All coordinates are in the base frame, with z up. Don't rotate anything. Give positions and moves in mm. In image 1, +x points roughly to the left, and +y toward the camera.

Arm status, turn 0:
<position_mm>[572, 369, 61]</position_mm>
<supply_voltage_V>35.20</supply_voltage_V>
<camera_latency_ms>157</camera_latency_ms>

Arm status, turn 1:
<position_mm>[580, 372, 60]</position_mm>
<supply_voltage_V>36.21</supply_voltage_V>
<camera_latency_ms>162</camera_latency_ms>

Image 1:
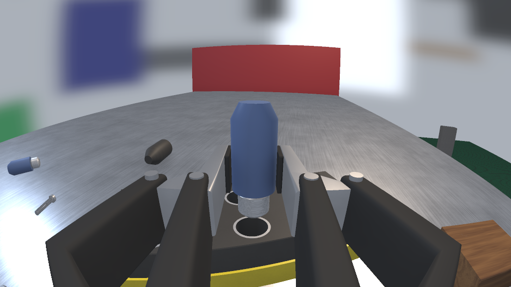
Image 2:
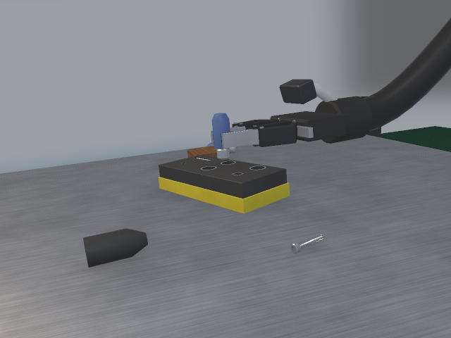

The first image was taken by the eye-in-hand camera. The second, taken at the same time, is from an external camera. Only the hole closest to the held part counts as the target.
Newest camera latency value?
162 ms
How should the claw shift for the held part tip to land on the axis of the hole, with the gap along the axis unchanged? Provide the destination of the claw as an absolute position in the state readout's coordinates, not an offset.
[581, 377, 60]
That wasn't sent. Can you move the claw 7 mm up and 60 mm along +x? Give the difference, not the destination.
[60, 0, 7]
